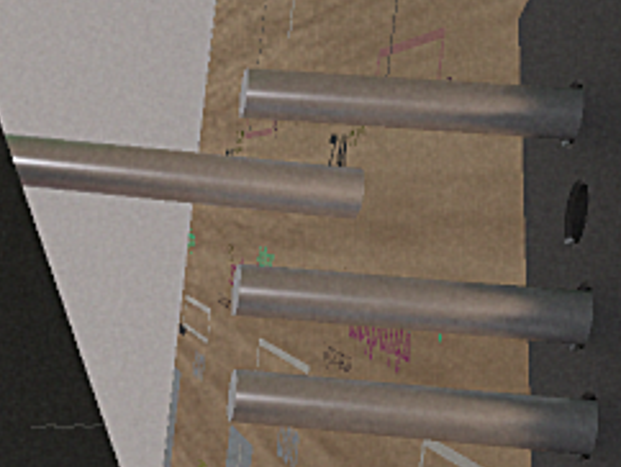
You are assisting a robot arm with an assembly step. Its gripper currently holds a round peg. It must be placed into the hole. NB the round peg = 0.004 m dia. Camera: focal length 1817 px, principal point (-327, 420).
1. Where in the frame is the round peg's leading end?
(356, 194)

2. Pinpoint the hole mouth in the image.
(576, 213)

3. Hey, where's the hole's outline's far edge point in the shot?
(566, 212)

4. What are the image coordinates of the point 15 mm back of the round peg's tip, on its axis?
(162, 174)

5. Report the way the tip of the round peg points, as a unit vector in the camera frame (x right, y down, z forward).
[0.99, 0.11, -0.07]

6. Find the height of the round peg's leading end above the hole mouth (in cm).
1.6

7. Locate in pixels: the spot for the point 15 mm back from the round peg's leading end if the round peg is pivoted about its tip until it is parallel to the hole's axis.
(159, 180)

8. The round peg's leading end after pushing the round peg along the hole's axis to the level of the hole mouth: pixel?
(573, 209)

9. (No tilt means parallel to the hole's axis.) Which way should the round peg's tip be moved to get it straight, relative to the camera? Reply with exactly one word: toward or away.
toward

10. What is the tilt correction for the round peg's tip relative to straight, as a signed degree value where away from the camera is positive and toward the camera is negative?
-5°

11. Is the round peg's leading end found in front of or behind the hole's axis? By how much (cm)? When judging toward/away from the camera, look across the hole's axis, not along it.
0.1 cm behind

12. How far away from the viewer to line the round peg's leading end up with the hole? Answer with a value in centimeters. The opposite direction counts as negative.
-0.1

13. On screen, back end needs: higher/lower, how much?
Lower, 2°

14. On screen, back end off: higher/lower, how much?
Higher, 2°

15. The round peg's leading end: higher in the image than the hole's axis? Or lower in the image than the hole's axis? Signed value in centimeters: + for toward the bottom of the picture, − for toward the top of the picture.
0.0
